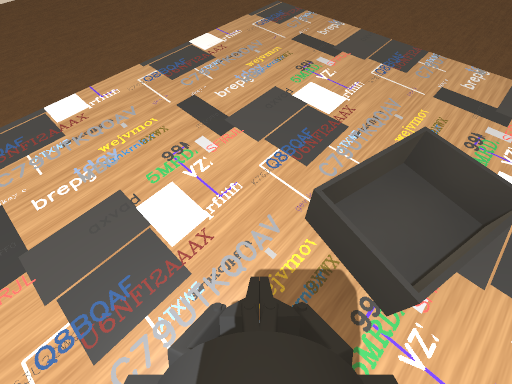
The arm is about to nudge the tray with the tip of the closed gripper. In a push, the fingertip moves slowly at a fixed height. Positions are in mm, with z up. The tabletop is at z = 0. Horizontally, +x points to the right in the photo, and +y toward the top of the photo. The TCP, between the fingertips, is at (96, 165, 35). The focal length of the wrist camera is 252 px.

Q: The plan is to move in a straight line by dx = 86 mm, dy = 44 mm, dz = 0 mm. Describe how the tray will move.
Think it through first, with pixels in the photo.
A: The push goes from (259, 288) to (382, 221).
In the photo, it goes mostly right.
The center of mass is at (404, 214). Projected to the push's height, it's at (416, 201).
The push's line passes through the center of mass.
Pushing right, through the center of mass, slides it with almost no turn.
Answer: It slides along with almost no turn.
